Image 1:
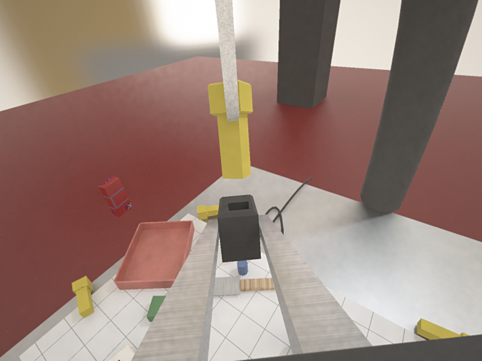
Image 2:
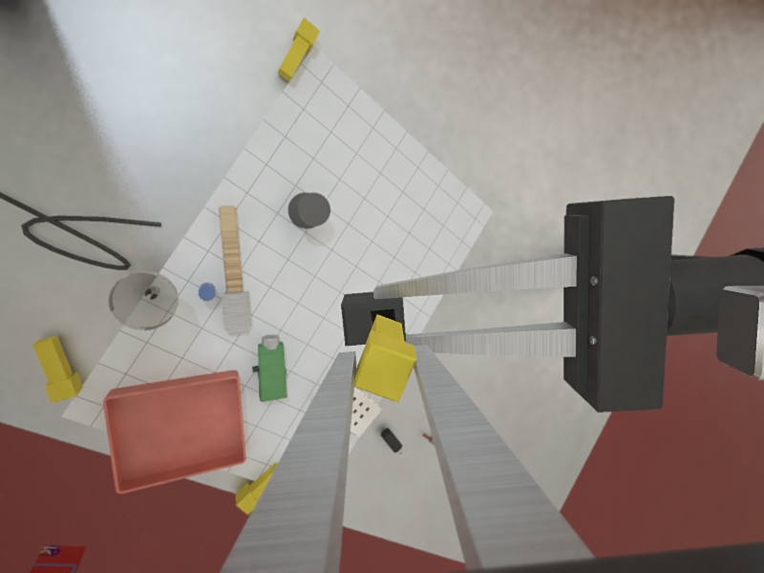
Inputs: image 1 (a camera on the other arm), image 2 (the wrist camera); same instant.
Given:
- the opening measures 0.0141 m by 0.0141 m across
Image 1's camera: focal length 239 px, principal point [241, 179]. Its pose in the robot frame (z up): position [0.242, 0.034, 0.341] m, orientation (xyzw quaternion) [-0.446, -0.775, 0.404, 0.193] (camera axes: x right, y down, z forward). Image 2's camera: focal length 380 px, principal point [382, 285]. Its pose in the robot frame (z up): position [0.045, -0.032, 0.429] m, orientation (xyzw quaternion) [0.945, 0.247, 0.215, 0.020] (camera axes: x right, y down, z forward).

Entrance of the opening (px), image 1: [238, 205]
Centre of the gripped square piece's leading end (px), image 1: [237, 176]
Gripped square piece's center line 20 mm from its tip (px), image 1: [234, 145]
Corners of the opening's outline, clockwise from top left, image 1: [228, 203], [248, 201], [250, 208], [228, 210]
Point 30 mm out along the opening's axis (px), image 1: [234, 161]
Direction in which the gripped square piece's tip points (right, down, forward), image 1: [0.07, 0.97, 0.22]
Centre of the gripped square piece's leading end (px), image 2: [384, 330]
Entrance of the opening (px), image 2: [383, 321]
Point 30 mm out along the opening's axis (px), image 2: [385, 337]
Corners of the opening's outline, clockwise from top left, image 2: [370, 310], [394, 308], [396, 332], [372, 334]
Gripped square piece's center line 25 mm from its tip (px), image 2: [384, 346]
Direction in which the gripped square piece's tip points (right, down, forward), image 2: [0.01, -0.18, 0.98]
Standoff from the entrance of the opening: 20 mm
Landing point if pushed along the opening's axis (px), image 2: [383, 320]
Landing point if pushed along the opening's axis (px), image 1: [239, 205]
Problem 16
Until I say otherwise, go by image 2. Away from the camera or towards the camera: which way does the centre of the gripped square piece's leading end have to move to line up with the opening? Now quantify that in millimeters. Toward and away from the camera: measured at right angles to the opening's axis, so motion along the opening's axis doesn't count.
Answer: 1 mm away
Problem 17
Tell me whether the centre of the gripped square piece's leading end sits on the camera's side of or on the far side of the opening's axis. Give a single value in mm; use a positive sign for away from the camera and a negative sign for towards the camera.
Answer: -1
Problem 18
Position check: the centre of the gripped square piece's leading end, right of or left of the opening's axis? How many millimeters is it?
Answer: 0 mm
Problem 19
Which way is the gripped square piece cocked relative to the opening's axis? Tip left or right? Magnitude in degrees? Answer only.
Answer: 2° right
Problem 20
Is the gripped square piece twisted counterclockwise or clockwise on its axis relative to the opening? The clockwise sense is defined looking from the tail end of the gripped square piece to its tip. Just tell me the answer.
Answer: Clockwise
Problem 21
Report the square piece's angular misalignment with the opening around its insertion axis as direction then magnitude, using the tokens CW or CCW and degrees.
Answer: CW 25
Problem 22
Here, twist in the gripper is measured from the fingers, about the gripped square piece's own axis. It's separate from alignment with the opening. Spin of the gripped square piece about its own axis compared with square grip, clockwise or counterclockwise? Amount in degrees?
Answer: 26° clockwise
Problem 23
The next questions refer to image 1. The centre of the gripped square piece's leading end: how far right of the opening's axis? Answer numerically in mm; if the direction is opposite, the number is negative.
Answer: +1
